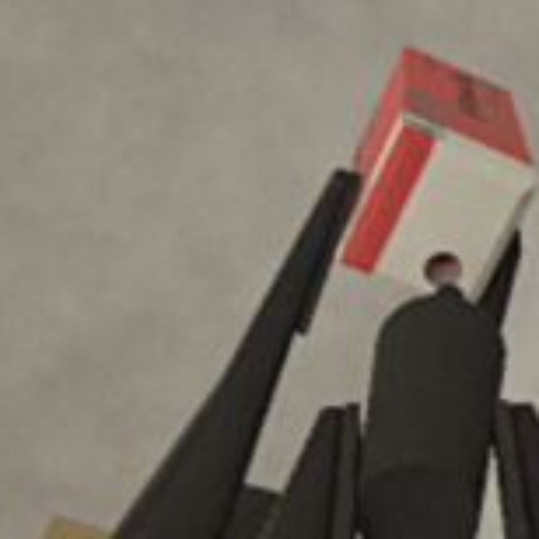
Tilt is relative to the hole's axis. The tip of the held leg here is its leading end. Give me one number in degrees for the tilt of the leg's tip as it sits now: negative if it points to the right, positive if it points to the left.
-5°
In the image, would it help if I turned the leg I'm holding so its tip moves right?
No
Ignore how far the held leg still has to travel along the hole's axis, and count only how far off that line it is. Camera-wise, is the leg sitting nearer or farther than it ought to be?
farther
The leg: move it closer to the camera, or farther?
Closer
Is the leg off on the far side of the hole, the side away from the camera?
Yes
